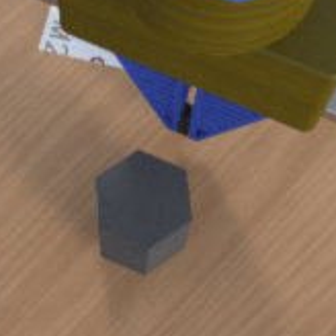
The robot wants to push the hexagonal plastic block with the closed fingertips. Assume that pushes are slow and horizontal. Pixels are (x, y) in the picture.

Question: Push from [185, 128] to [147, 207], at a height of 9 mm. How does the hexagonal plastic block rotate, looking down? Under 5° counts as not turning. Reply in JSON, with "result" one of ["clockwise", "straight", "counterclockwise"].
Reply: {"result": "straight"}
